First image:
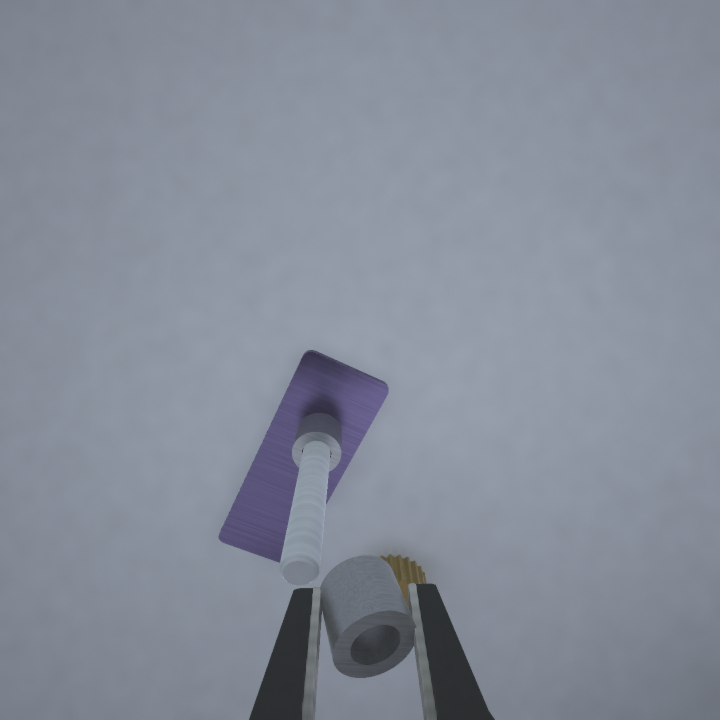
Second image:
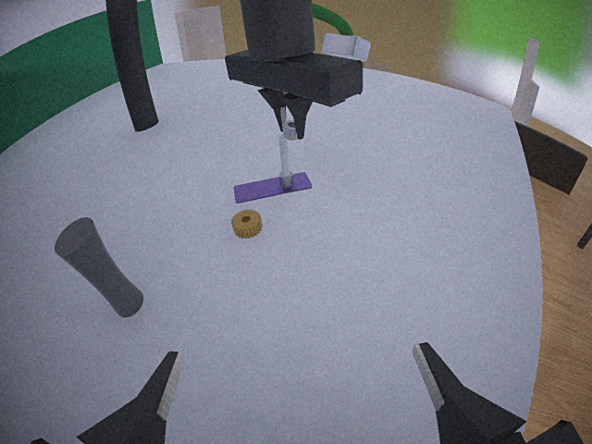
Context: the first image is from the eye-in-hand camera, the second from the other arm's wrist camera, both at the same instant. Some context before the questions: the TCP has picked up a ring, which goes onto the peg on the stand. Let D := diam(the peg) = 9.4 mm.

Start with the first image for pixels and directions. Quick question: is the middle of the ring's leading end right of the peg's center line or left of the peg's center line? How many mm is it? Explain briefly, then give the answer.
Leading end at (356, 585), peg at (298, 573)
Gap along the axis ≈ 4.3 mm
Pushed straight on, it lands at (356, 569)
Its miss has a component of 57.5 px right
Scale that way ≈ 4.37 px/mm
Offset = 57.5 / 4.37 = 13.2 mm
Answer: right, 13.2 mm

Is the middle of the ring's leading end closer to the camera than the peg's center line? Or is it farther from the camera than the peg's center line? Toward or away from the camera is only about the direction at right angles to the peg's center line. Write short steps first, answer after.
The first image: leading end at (356, 585), peg at (298, 573)
The second image: leading end at (291, 135), peg at (282, 135)
Let g be the gap along the axis, d the offset away from the first image's camera, and s the offset to the right in the first image
s ≈ 13.2 mm
In the first image it looks 1.0 mm out along the axis: 0.73 g + 0.68 d - 0.06 s = 1.0
In the second image it looks -0.5 mm out along the axis: 0.9 g - 0.23 d - 0.37 s = -0.5
Solving: g = 4.4 mm, d = -2.0 mm
Answer: closer

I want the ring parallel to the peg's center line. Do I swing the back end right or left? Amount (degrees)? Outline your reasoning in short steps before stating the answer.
Leading end at (356, 585)
10 mm back along its center line: (369, 626)
If it were straight, that would be at (357, 628)
The difference has a component of 12.4 px right
At about 5.05 px/mm, that's 12.4 / 5.05 = 2.5 mm
Its back end leans asin(2.5 / 10) = 14° that way, so its leading end points left
Answer: left, 14 degrees
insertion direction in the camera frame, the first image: [-0.01, -0.34, 0.94]
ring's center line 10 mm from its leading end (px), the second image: (292, 127)
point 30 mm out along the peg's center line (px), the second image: (280, 110)
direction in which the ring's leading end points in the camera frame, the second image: [-0.12, 0.57, 0.81]
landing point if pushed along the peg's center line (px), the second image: (291, 139)
